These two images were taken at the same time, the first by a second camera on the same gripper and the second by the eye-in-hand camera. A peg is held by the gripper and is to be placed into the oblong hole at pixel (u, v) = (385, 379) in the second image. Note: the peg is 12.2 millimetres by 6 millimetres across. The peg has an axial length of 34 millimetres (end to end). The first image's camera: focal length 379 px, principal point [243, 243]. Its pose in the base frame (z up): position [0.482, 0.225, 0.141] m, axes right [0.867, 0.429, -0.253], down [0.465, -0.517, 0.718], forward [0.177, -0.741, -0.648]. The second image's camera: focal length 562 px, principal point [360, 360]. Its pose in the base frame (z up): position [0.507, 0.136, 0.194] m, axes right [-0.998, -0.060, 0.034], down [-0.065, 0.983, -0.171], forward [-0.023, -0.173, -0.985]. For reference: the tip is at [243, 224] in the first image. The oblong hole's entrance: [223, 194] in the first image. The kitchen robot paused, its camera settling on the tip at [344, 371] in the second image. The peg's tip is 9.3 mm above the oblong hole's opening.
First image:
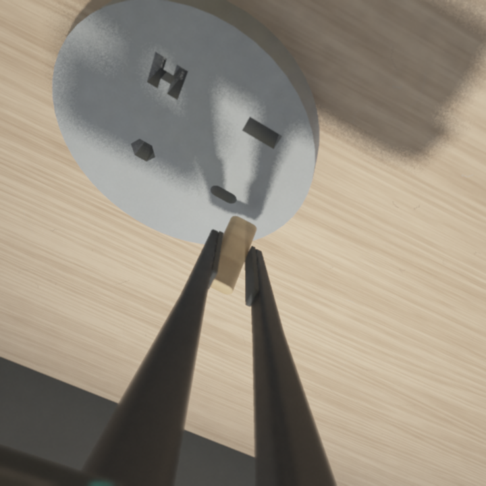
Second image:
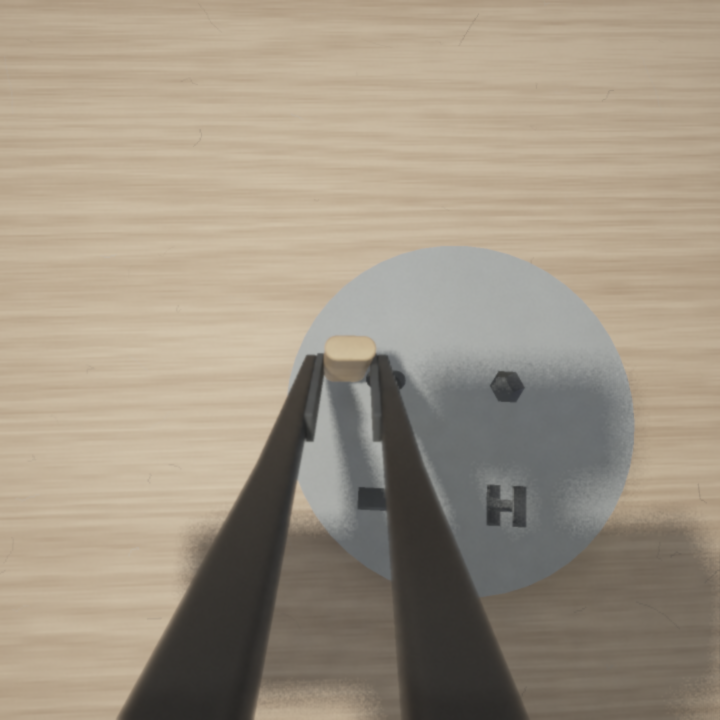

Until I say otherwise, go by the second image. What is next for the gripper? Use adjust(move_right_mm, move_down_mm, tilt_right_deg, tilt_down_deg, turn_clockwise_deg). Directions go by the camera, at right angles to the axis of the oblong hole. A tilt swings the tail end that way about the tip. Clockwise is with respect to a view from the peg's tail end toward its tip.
adjust(12.9, 1.0, -2, 1, 3)
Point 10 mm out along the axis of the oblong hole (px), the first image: [216, 210]
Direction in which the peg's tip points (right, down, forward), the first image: [0.29, -0.71, 0.64]
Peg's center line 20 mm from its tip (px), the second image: [347, 358]
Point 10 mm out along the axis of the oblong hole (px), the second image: [388, 375]
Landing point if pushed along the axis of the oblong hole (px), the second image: [344, 376]
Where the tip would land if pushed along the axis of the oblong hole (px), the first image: [249, 209]
